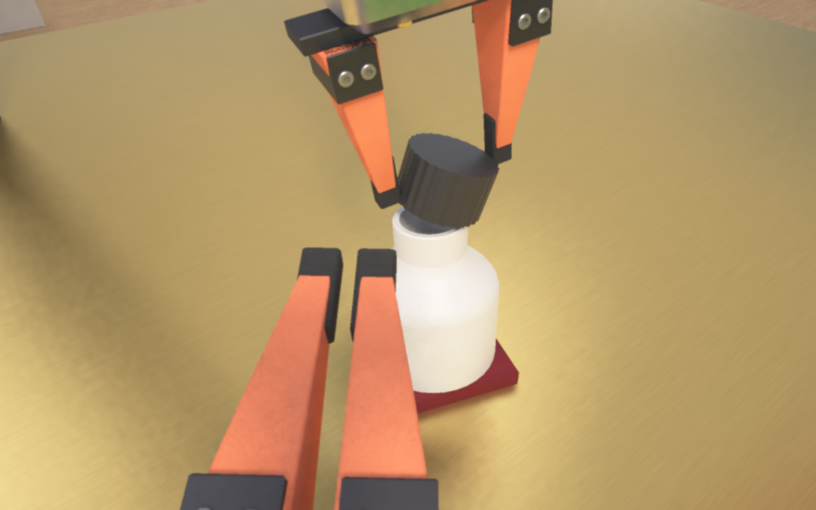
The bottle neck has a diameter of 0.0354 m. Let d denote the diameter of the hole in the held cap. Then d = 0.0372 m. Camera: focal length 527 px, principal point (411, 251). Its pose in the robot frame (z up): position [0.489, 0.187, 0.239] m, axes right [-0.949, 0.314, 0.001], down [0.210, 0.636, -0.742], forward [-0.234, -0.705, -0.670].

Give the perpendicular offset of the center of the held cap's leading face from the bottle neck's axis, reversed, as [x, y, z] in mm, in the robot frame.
[3.7, 0.2, 0.0]
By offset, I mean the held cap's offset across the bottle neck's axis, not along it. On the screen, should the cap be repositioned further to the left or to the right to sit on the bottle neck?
It should be repositioned further to the left.
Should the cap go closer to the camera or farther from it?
Closer
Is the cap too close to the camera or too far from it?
Too far
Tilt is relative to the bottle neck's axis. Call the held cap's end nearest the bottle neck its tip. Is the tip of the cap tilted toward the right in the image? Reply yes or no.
no
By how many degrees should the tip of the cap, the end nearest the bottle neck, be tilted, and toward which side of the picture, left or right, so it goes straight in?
18° to the right
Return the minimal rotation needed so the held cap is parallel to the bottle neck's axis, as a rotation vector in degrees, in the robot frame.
[4, 18, 2]
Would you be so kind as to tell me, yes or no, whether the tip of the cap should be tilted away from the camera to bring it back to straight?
Yes
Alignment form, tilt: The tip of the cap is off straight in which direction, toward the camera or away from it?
The tip is off straight by 2° toward the camera.
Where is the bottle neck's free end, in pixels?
(430, 217)
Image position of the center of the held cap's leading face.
(437, 202)
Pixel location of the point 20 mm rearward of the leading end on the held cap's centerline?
(450, 163)
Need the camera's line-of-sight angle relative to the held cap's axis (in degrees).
64°
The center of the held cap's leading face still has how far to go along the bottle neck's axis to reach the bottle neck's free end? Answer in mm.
7 mm
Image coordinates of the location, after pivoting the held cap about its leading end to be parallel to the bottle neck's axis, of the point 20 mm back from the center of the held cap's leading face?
(436, 162)
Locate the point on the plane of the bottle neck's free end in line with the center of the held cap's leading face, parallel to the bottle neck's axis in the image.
(437, 215)
